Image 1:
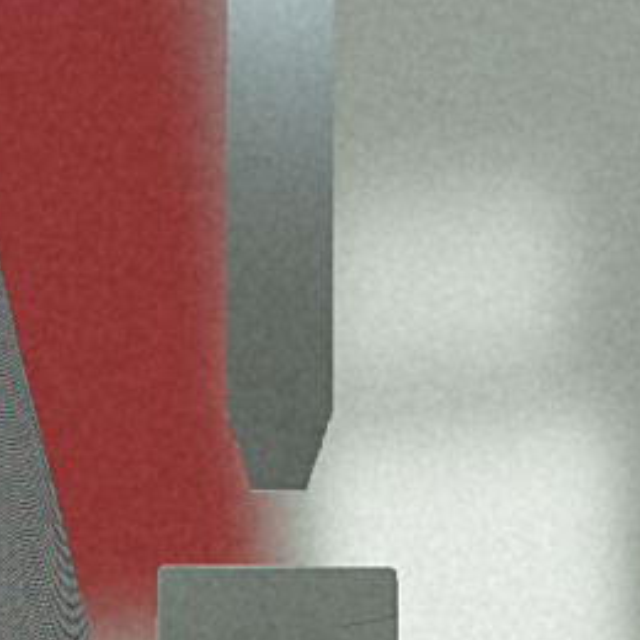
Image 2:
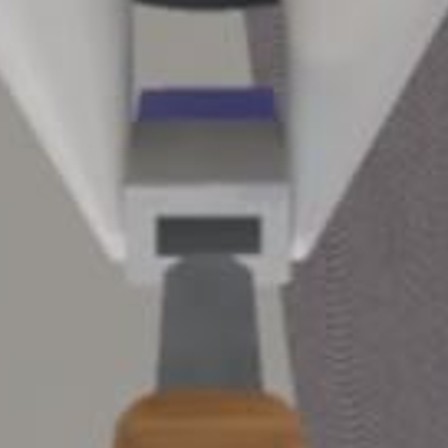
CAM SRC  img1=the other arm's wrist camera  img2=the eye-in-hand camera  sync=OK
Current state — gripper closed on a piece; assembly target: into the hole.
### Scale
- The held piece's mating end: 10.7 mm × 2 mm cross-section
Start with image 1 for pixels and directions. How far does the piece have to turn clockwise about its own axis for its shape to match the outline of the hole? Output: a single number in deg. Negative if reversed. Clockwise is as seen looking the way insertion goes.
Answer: 0

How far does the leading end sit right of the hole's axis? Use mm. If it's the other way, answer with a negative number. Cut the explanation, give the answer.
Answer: 0.1
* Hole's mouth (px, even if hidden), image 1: [278, 583]
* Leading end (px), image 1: [279, 491]
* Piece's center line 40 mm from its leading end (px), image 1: [280, 107]
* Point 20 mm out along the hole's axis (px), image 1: [278, 386]
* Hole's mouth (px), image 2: [208, 235]
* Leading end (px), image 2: [208, 258]
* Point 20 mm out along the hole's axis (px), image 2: [209, 287]
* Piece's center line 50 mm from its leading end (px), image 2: [209, 421]
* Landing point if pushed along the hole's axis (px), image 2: [208, 235]
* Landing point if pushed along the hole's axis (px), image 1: [278, 583]

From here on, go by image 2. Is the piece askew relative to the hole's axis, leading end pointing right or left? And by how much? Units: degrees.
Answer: 0°
